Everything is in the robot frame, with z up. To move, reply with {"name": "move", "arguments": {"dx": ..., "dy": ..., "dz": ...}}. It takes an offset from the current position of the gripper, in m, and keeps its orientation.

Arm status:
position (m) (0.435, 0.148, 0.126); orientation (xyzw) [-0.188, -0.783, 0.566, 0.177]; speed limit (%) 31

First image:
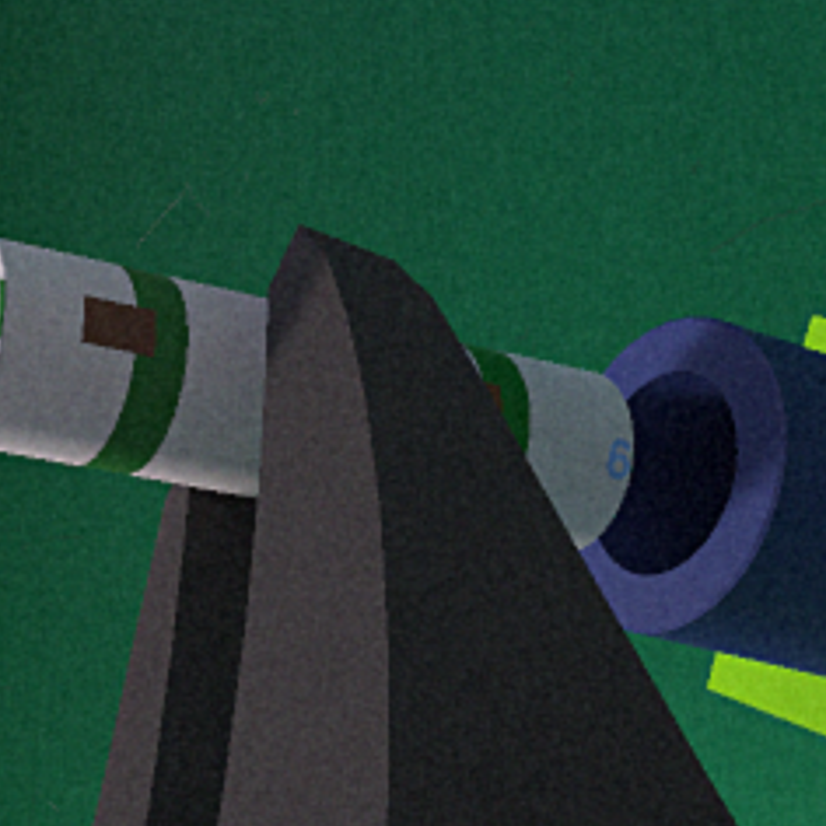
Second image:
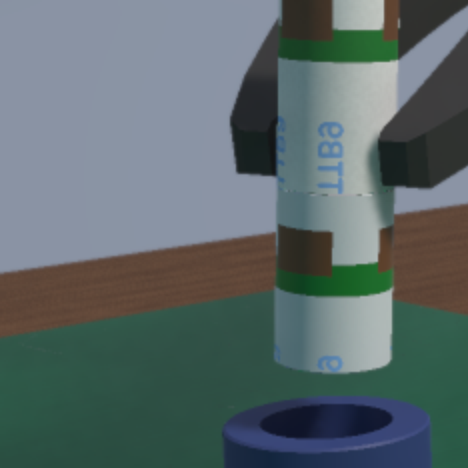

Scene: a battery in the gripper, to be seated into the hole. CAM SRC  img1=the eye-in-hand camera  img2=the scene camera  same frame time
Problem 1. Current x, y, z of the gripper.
(0.435, 0.148, 0.126)
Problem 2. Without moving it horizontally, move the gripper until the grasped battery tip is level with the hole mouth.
{"name": "move", "arguments": {"dx": 0.000, "dy": 0.000, "dz": -0.010}}
